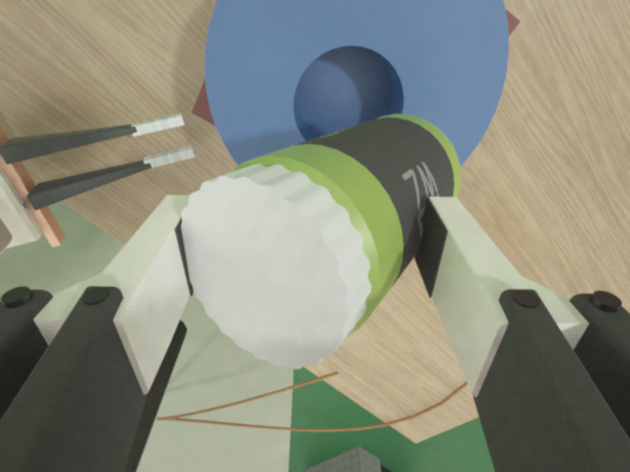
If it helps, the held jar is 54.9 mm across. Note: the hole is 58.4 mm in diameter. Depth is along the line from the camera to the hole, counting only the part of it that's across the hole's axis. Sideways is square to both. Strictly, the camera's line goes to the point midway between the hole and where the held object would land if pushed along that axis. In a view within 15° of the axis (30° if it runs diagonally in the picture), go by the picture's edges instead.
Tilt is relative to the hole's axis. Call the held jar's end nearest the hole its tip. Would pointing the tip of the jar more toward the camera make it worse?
No

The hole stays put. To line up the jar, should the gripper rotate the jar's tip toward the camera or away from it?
Rotate the tip 21° toward the camera.

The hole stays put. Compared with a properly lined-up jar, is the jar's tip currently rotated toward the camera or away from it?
The tip is rotated 21° away from the camera.

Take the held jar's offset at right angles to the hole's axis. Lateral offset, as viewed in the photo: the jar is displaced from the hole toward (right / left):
Right

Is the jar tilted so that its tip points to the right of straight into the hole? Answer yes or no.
yes

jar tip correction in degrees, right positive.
-25

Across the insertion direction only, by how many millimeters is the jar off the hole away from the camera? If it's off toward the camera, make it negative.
+27 mm
